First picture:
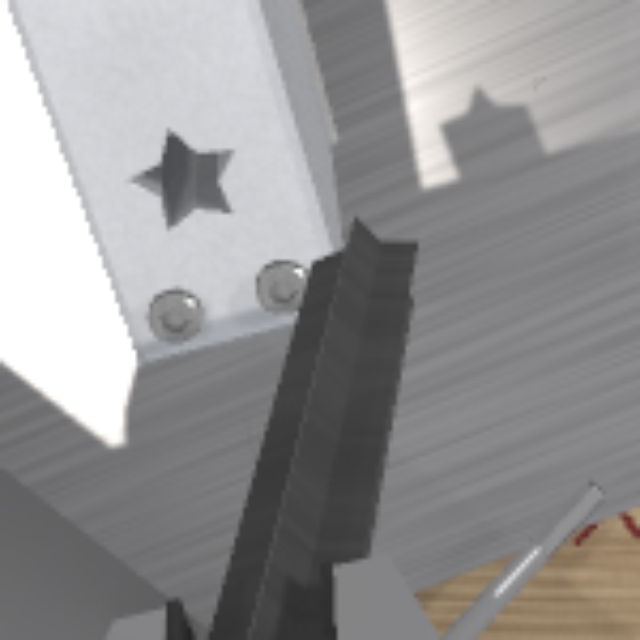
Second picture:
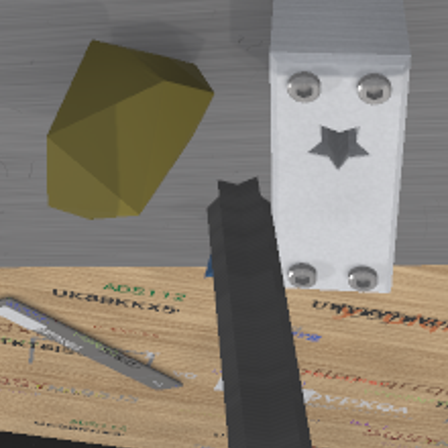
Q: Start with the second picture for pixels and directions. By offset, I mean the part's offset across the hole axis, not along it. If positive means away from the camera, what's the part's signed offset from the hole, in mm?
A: -4.8 mm
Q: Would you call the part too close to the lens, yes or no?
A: Yes
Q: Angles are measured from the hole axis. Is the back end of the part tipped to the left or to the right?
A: right
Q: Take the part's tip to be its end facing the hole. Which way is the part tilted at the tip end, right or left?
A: Left
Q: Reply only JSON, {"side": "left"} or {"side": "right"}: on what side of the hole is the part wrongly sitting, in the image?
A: {"side": "left"}
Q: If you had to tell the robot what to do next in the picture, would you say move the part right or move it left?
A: I'd say move it right.
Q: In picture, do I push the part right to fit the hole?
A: Yes
